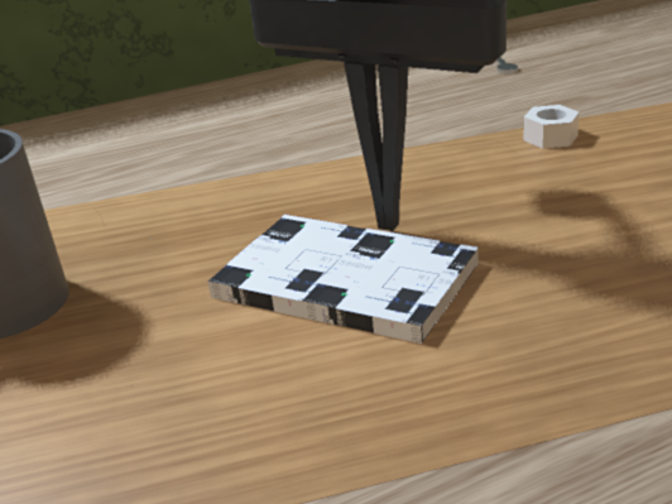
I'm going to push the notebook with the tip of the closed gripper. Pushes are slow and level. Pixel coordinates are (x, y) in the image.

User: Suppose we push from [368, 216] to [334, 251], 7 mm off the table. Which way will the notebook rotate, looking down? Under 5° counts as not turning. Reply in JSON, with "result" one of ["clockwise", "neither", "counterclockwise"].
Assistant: {"result": "counterclockwise"}
